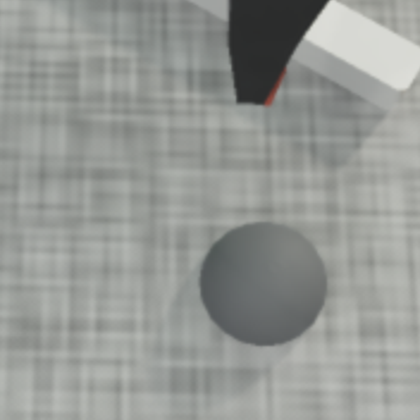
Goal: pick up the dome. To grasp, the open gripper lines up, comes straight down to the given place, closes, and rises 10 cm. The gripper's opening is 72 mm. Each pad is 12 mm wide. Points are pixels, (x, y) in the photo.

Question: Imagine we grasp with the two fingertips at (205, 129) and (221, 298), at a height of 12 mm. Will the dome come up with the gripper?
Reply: No
